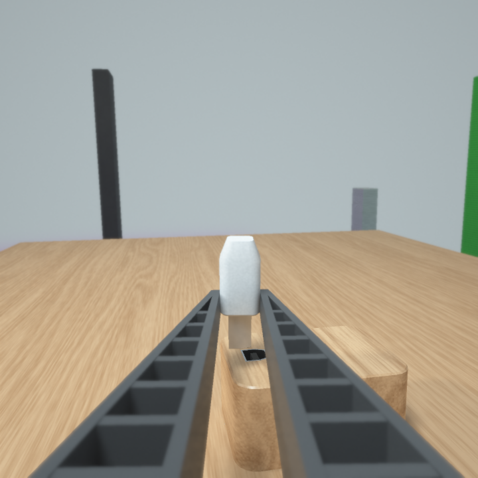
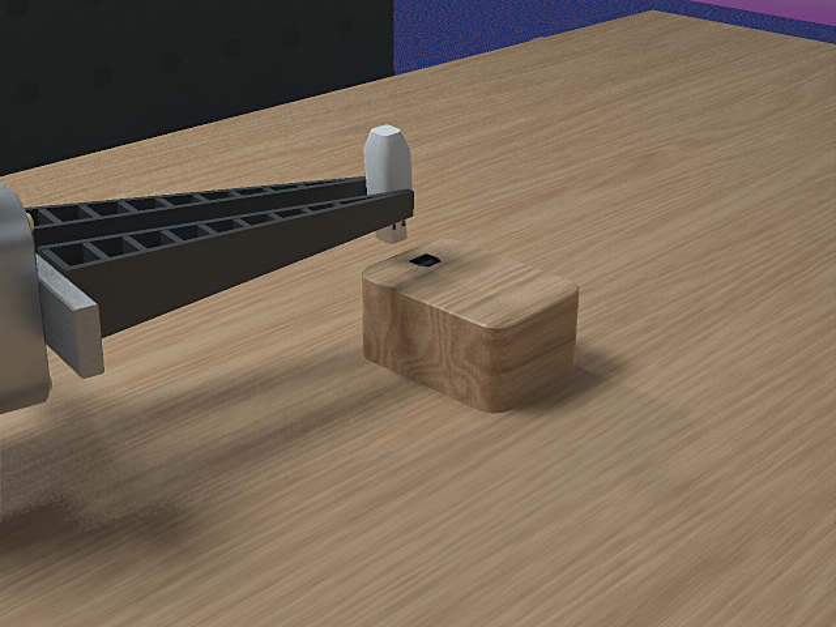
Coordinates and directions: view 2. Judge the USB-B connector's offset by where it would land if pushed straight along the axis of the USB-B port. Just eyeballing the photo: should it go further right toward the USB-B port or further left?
It should go further right.
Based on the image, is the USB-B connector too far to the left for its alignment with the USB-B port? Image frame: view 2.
Yes
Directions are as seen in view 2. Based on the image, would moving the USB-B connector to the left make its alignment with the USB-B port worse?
Yes
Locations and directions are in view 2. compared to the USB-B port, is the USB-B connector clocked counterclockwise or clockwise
clockwise
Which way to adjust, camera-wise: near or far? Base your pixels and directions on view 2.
Far.
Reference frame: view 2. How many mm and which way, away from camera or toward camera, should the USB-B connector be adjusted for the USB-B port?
1 mm away from the camera.
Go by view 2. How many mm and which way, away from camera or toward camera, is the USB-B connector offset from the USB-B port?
1 mm toward the camera.
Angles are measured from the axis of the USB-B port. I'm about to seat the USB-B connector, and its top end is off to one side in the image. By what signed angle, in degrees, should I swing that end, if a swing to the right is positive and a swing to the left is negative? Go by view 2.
3.3°
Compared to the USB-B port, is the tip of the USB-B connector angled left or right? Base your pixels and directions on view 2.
Right.
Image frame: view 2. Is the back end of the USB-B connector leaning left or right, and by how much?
Left, 3.3°
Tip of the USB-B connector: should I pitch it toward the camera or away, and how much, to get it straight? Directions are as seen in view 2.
Toward, 3.4°
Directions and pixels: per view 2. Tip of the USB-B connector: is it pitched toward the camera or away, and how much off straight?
Away, 3.4°
